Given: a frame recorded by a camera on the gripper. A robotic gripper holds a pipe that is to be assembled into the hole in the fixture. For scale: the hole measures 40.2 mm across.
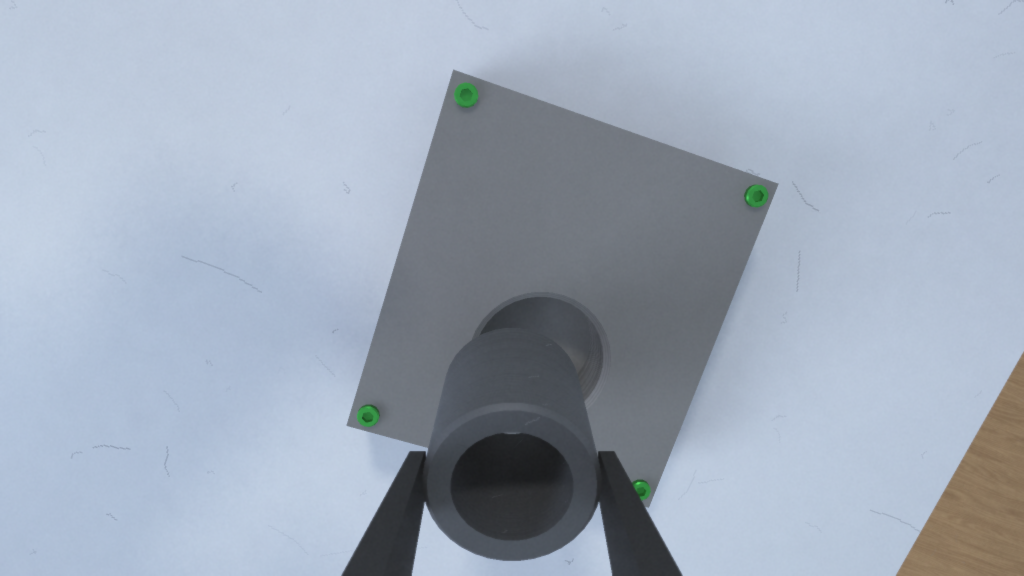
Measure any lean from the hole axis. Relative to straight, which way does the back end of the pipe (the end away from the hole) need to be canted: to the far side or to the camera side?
Camera side

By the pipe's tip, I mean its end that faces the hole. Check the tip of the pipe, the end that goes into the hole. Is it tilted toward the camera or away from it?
Toward the camera

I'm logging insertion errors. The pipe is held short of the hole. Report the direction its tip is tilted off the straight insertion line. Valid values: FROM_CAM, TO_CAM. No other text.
TO_CAM

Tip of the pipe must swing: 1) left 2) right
1

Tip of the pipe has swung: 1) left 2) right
2

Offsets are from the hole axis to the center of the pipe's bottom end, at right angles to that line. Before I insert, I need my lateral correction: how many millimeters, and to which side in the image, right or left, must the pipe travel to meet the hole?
10 mm, right
